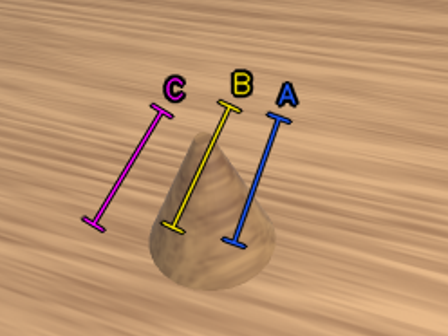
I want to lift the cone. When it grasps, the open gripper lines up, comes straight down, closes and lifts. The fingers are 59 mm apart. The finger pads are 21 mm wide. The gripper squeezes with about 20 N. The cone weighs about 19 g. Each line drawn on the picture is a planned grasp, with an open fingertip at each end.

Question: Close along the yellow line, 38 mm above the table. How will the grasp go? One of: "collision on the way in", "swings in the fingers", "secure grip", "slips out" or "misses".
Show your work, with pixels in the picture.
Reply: Open fingertips: (172, 227) and (229, 106)
Way in: clear.
The fingers overlap it by 10 mm from their tips.
Width at the pads: 13 mm
Once gripped, the pads press on it about 25° from head-on.
Weight: about 19 g
Center of mass: (209, 211), 0 mm horizontally from the middle of where it's gripped
The pads can hold that.
Answer: secure grip
